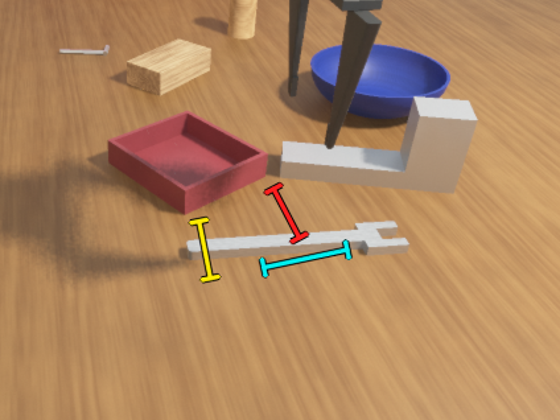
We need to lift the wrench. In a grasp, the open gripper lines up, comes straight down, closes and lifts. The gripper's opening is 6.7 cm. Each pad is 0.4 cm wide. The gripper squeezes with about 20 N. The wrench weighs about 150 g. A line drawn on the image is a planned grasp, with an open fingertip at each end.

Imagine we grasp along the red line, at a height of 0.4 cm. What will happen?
A finger hits the wrench on the way in.
